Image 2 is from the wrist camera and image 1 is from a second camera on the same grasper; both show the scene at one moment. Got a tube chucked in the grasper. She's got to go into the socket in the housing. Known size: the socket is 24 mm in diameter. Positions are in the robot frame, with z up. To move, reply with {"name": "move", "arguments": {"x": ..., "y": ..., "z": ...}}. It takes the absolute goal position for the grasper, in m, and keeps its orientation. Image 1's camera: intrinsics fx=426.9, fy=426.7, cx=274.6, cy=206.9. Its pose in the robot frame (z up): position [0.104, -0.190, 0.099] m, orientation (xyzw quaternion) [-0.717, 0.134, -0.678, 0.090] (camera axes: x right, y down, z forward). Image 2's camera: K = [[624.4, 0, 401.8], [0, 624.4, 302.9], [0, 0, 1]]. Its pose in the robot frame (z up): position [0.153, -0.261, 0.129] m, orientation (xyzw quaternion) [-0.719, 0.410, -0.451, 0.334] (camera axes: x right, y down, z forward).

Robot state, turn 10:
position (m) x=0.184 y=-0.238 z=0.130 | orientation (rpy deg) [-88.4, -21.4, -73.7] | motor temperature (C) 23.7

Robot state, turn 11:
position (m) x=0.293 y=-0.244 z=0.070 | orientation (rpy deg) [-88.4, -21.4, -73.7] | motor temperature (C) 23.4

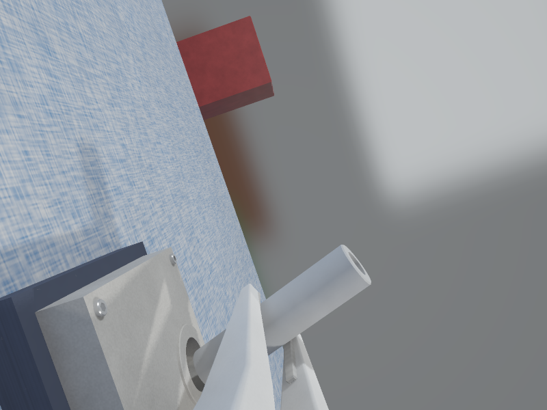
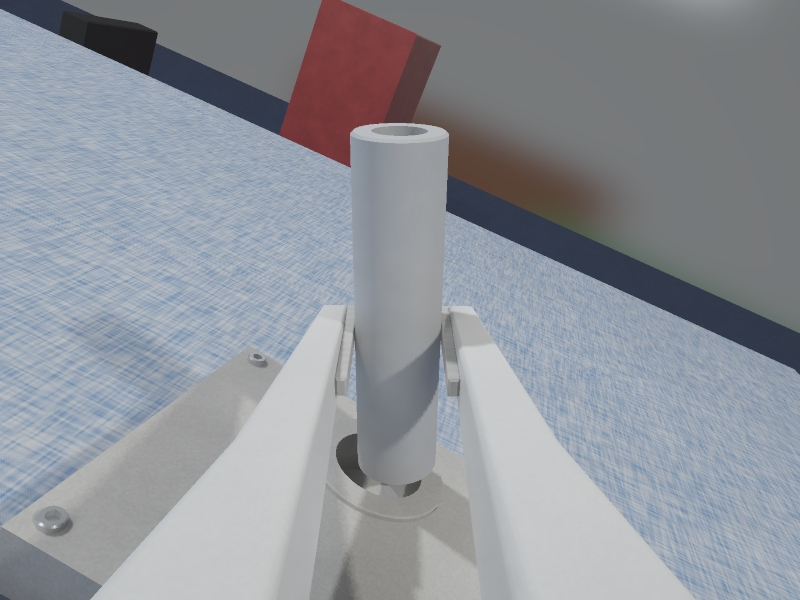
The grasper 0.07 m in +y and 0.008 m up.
{"name": "move", "arguments": {"x": 0.293, "y": -0.174, "z": 0.078}}
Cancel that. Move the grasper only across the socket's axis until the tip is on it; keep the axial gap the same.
{"name": "move", "arguments": {"x": 0.294, "y": -0.241, "z": 0.070}}
